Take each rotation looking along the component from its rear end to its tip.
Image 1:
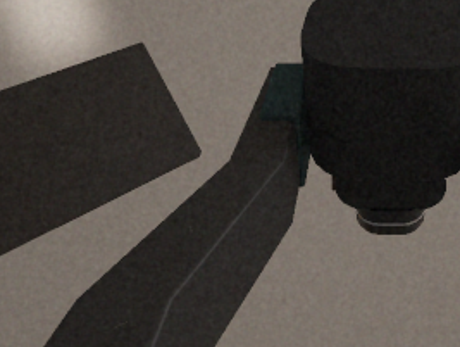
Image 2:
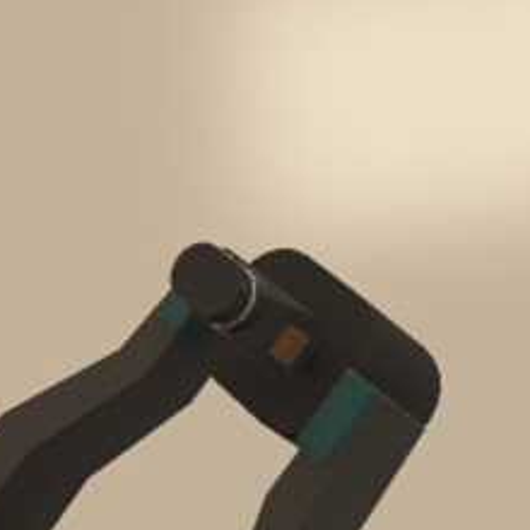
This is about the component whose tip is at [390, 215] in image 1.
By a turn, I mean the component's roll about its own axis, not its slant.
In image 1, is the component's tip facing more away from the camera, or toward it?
away

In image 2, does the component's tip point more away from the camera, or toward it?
toward

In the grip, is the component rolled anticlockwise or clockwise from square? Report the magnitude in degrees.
1 deg clockwise
